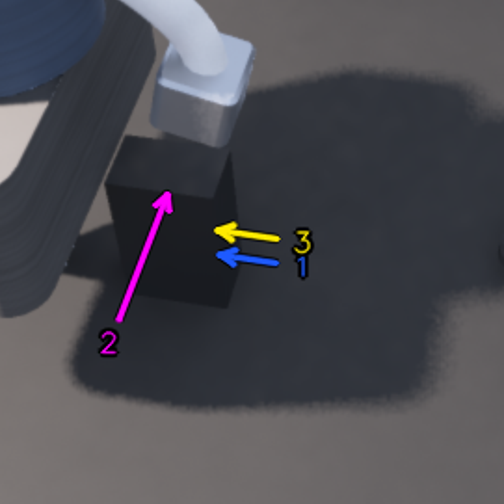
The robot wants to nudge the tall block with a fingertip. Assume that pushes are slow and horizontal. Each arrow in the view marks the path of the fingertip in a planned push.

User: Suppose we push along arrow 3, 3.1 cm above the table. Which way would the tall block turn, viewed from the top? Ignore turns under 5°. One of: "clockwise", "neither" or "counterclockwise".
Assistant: neither
